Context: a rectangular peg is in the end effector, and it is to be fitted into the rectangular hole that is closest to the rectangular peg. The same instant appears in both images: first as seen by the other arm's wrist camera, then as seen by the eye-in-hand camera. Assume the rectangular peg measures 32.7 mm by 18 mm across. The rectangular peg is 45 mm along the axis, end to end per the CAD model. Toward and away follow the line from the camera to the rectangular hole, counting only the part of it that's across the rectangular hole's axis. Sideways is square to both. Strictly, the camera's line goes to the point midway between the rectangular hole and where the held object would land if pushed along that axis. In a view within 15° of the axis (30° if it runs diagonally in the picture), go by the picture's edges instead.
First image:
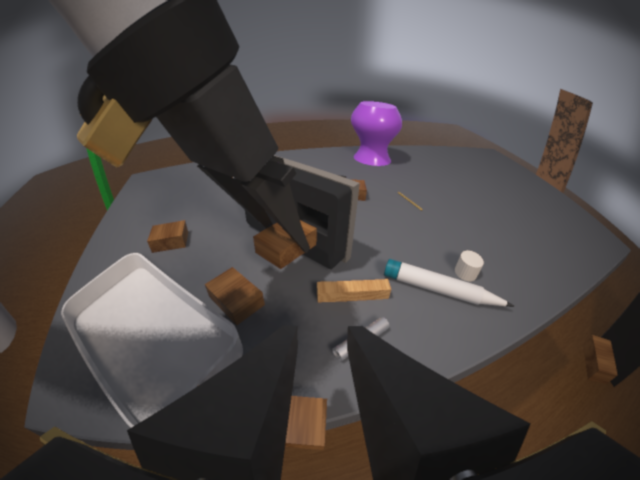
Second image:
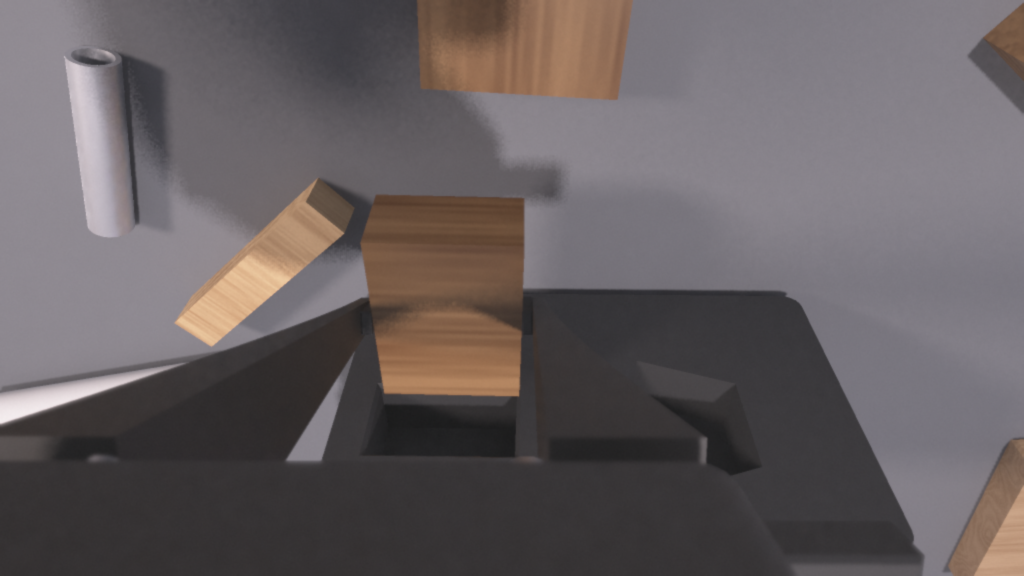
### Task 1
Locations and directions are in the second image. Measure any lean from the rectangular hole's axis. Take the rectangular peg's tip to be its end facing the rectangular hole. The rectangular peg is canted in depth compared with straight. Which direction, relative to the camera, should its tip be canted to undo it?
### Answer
Toward the camera
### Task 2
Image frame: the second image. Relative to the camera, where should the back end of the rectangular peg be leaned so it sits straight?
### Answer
Away from the camera
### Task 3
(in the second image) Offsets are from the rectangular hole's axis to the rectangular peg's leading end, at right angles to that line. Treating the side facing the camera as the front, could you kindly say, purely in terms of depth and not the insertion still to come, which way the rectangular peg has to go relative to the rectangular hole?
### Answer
Toward the front
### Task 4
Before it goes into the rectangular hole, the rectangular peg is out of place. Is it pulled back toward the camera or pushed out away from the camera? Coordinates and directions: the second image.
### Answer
Pushed out
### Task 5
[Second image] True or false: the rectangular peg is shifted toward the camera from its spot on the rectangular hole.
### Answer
False
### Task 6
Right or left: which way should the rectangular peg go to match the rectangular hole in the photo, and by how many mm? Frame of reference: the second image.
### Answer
Left, 3.9 mm
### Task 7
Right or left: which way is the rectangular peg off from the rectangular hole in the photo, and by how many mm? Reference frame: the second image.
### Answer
Right, 3.9 mm
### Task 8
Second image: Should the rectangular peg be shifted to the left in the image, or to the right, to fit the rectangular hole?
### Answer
It should be shifted to the left.
